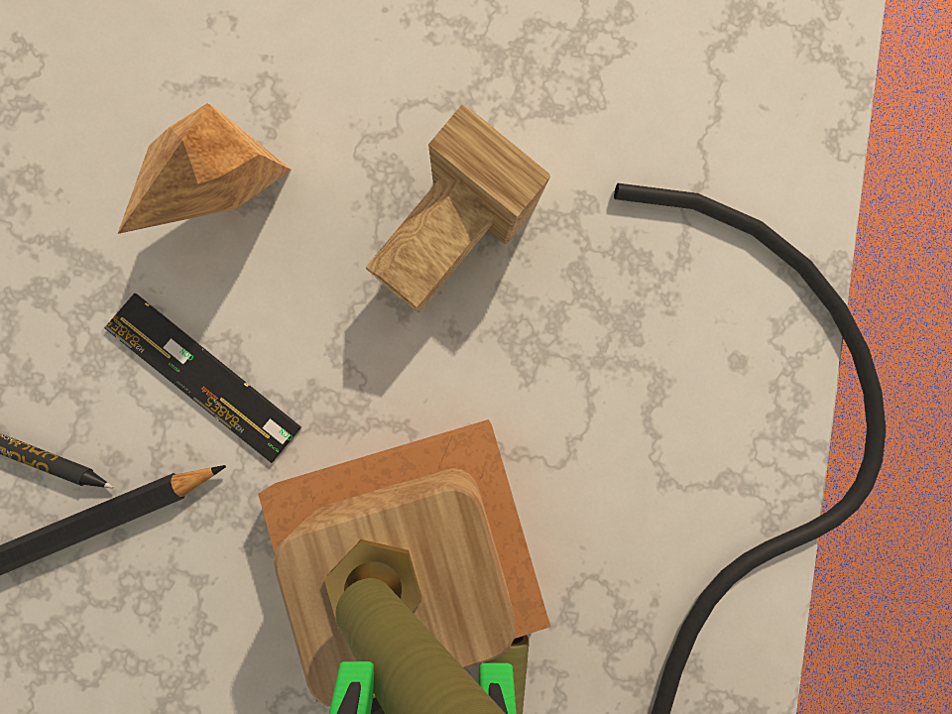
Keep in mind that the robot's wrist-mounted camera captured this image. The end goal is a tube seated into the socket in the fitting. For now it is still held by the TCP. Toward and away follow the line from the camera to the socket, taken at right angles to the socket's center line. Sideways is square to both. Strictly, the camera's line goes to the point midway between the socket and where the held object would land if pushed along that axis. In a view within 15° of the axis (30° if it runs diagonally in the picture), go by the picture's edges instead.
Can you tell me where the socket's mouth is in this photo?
(372, 590)

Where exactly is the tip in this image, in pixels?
(365, 609)

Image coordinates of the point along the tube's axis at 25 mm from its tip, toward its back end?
(391, 645)

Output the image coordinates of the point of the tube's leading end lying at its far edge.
(355, 640)

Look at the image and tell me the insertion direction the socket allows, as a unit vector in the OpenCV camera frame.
[-0.04, 0.04, 1.00]

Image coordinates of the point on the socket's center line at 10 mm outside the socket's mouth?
(367, 604)

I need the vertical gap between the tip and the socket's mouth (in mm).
13.4

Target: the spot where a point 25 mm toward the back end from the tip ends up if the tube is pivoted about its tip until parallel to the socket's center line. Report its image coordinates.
(348, 653)

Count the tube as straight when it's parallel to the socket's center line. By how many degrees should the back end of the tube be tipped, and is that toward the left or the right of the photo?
21°, toward the left.

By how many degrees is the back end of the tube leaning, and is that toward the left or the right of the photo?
21°, toward the right.

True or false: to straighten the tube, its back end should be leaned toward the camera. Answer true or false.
false

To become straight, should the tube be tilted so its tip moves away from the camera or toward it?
It should be tilted so its tip moves toward the camera.
